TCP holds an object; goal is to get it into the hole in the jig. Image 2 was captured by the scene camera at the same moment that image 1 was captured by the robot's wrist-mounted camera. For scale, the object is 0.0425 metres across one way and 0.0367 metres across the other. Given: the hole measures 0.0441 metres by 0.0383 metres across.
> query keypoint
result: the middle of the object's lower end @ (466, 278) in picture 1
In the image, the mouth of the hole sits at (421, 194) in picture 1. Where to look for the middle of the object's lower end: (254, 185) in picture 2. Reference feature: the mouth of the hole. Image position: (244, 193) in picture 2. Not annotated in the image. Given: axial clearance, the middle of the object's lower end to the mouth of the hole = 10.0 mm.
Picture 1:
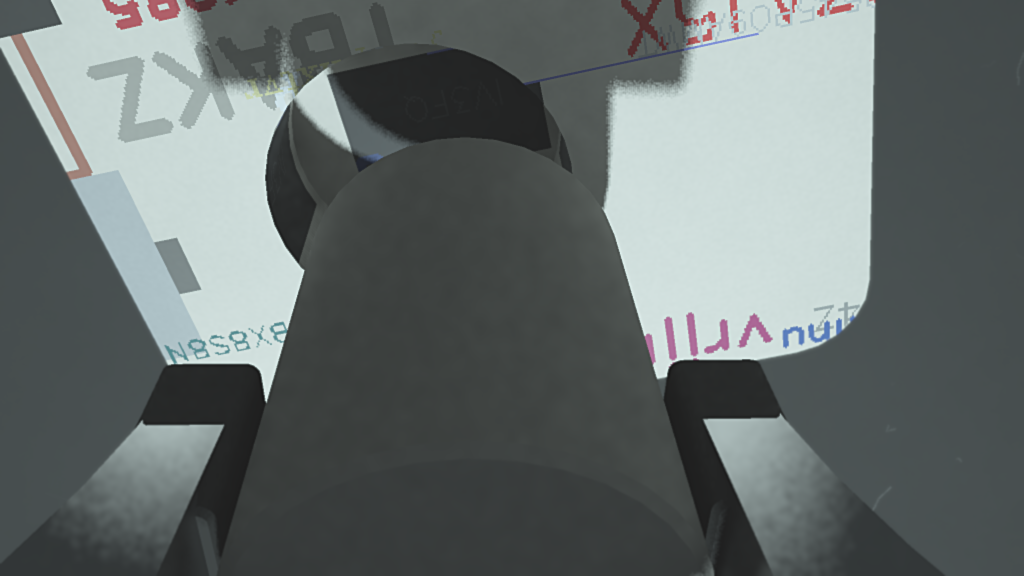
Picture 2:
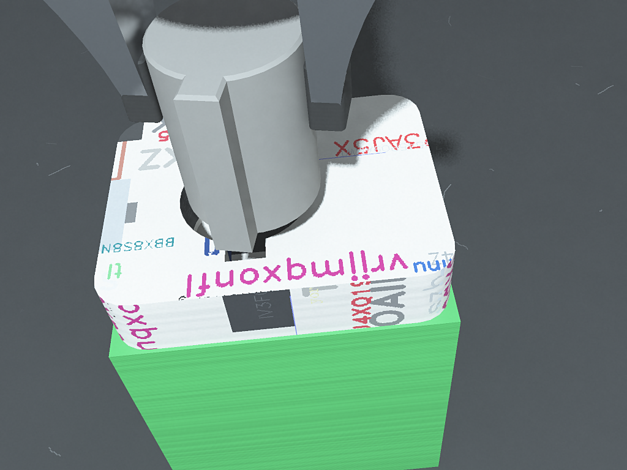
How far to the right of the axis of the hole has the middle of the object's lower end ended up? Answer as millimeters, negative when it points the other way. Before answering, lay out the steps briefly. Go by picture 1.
Leading end at (466, 278), hole at (421, 194)
Gap along the axis ≈ 10.0 mm
Pushed straight in, it lands at (465, 237)
Its miss has a component of 46.5 px to the right
Scale that way ≈ 7.89 px/mm
Offset = 46.5 / 7.89 = 5.9 mm
Answer: 5.9

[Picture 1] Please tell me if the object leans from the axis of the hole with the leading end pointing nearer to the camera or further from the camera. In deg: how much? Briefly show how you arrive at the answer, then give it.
If it were straight, the object would be seen about 32° from end-on
It's seen about 32° from end-on
Its rear end leans 32 - 32 = 0°
Answer: 0°

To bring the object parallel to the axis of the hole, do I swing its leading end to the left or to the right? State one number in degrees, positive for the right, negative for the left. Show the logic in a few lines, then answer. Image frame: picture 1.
Leading end at (466, 278)
30 mm back along its center line: (467, 452)
If it were straight, that would be at (466, 452)
The difference has a component of 0.3 px to the right
At about 11.01 px/mm, that's 0.3 / 11.01 = 0.0 mm
Its rear end leans asin(0.0 / 30) = 0° that way
Answer: 0

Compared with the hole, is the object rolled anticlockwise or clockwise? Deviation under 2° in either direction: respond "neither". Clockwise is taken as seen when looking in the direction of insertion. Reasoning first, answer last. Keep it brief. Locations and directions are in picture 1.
Across its leading end, its midline runs from (319, 278) to (610, 277)
Matched to the hole, that would run from (325, 305) to (609, 249)
So it's rolled about 13° clockwise
Answer: Clockwise

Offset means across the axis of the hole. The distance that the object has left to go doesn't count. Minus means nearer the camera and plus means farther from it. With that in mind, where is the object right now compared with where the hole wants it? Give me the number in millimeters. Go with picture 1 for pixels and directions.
+5.7 mm

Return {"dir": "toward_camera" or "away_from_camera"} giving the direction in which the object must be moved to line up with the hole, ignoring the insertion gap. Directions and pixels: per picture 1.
{"dir": "toward_camera"}
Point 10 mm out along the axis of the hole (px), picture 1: (417, 233)
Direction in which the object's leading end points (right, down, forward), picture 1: [-0.05, -0.54, 0.84]
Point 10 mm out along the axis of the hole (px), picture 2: (239, 168)
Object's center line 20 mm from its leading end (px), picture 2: (243, 129)
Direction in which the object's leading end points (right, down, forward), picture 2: [0.08, 0.65, 0.75]
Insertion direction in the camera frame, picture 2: [0.08, 0.65, 0.75]
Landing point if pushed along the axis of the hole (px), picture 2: (259, 209)
